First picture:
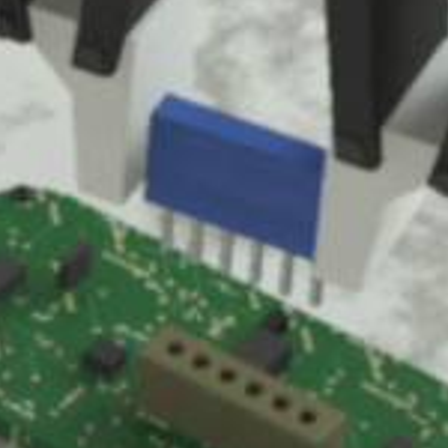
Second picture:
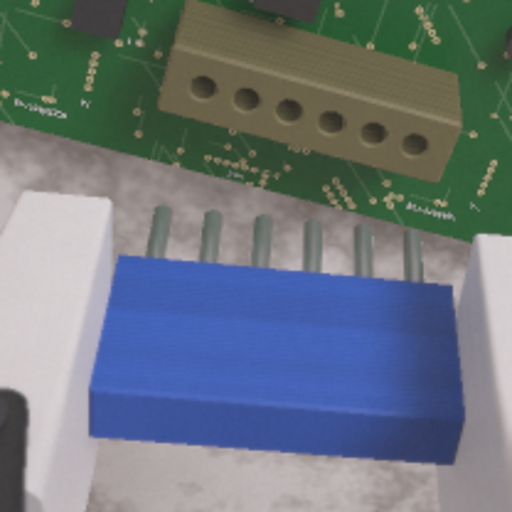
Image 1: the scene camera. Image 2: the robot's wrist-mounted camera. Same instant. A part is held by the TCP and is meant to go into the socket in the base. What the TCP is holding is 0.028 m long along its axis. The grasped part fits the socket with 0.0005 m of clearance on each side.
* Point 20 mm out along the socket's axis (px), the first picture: x=246, y=284
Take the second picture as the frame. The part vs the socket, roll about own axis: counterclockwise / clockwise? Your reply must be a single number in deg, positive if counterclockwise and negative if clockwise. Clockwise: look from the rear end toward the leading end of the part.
10
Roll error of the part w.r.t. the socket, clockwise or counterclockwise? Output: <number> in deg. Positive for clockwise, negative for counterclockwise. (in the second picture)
-10
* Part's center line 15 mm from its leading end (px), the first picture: x=246, y=202
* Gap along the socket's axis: 21.1 mm
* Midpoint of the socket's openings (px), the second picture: x=310, y=118
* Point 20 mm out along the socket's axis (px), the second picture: x=300, y=221
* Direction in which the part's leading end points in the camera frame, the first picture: [-0.05, 0.80, 0.59]
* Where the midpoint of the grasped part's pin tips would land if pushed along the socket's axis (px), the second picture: x=299, y=114
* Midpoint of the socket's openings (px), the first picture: x=240, y=382
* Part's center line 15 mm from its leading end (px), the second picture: x=282, y=323
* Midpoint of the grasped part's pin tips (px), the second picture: x=288, y=224
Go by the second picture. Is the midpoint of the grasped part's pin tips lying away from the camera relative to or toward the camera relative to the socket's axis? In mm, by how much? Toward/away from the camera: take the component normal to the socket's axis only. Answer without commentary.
Toward, 0.3 mm
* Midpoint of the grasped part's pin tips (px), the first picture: x=240, y=275
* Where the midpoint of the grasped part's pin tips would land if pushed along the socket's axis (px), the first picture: x=233, y=378
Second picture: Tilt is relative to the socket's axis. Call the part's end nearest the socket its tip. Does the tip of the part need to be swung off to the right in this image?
Yes.
